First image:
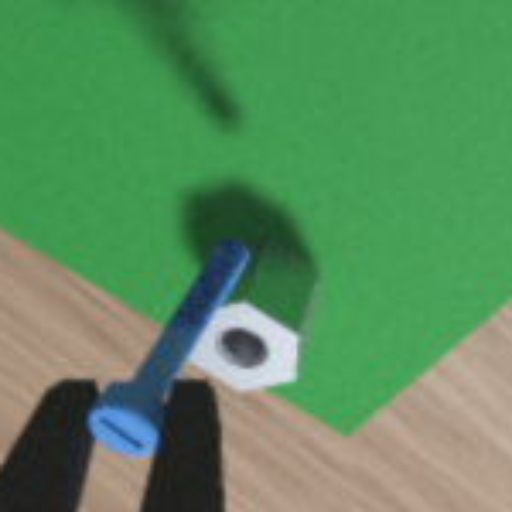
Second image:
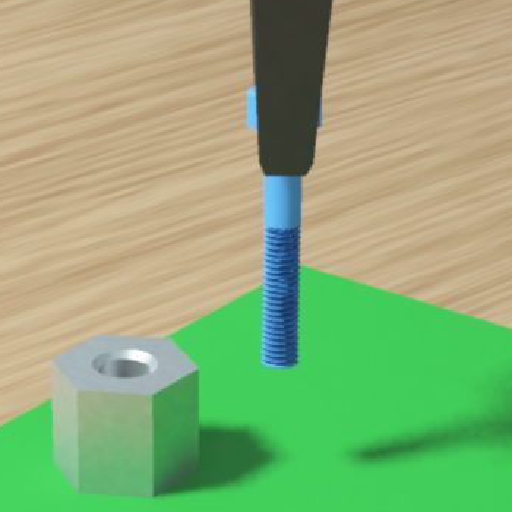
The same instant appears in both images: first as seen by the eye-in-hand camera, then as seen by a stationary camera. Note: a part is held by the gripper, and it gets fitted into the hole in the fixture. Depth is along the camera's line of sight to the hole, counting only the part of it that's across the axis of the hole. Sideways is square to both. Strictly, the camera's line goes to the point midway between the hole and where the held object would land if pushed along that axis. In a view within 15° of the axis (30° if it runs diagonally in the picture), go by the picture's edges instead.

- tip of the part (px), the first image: (233,250)
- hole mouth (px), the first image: (241,348)
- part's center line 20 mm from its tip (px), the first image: (131,416)
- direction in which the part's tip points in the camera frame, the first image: [0.26, -0.60, 0.75]
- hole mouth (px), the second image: (124,363)
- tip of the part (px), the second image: (280,363)
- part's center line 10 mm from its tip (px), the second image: (282,239)
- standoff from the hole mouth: 0.3 mm
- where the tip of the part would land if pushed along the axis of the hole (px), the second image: (279,367)
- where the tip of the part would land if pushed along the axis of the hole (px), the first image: (234,248)
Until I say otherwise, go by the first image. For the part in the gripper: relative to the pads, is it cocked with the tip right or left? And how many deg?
right, 15.1°
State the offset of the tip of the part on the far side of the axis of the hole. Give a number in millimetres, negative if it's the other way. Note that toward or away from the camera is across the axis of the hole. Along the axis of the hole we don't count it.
-11.7
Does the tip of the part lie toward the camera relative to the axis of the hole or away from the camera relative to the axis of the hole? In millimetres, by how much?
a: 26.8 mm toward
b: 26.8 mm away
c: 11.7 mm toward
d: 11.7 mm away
c
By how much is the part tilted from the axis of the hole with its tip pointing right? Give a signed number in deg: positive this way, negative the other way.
7.7
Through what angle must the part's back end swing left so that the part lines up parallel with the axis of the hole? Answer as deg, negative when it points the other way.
-7.7
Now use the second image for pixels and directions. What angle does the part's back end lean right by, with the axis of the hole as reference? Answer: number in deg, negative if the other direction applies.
0.1
